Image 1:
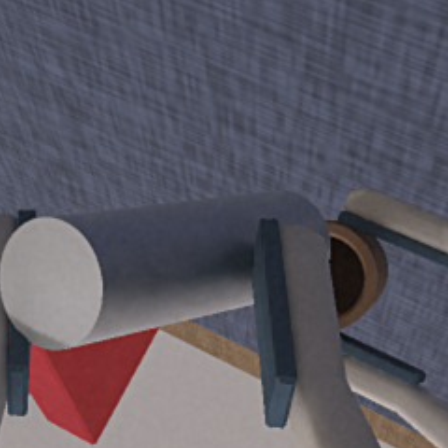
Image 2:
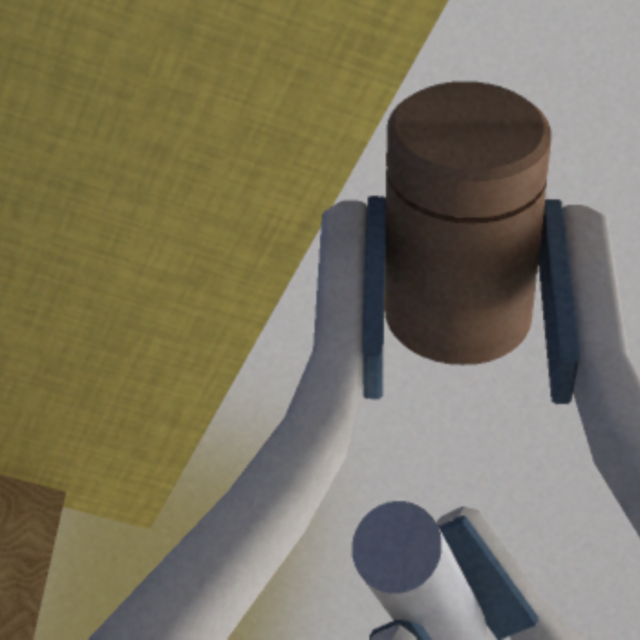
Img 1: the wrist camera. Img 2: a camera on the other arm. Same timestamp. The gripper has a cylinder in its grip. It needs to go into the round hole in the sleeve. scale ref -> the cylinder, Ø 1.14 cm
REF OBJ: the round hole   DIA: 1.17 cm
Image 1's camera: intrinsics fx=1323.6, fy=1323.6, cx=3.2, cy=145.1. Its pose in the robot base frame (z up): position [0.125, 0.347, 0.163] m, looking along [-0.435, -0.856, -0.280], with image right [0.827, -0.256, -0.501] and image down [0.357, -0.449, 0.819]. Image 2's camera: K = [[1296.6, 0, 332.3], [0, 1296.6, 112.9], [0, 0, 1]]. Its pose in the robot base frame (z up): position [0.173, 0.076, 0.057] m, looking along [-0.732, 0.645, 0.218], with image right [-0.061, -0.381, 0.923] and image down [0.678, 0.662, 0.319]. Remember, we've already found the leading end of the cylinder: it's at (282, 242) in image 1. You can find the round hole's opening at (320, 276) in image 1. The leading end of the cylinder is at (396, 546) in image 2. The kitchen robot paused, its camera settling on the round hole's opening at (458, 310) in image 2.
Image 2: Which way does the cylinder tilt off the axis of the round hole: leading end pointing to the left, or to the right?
left
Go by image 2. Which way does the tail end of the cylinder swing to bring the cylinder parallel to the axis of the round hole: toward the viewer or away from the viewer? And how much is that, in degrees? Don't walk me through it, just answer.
19° toward
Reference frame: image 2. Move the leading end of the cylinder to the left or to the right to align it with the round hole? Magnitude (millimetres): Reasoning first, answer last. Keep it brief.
Leading end at (396, 546), round hole at (458, 310)
Gap along the axis ≈ 42.6 mm
Pushed straight in, it lands at (402, 296)
Its miss has a component of 55.8 px to the left
Scale that way ≈ 9.65 px/mm
Offset = 55.8 / 9.65 = 5.8 mm
Answer: 5.8 mm right
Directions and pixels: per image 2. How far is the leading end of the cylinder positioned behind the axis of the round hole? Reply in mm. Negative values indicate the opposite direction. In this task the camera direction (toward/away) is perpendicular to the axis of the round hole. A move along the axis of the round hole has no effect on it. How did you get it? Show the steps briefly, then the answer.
Leading end at (396, 546), round hole at (458, 310)
Gap along the axis ≈ 42.6 mm
Pushed straight in, it lands at (402, 296)
Its miss has a component of 10.7 px away from the viewer
Scale that way ≈ 6.78 px/mm
Offset = 10.7 / 6.78 = 1.6 mm
Answer: +1.6
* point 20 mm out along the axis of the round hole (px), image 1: (303, 285)
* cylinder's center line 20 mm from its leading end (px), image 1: (179, 260)
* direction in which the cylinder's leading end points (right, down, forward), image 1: [0.66, -0.03, 0.75]
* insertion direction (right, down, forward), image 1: [0.34, 0.04, 0.94]
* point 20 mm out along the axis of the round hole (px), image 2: (450, 438)
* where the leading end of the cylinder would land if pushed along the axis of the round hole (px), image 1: (324, 233)
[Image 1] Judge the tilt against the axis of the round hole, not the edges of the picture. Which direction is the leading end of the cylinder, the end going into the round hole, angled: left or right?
right
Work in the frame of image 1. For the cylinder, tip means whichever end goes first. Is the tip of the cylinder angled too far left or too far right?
Too far right
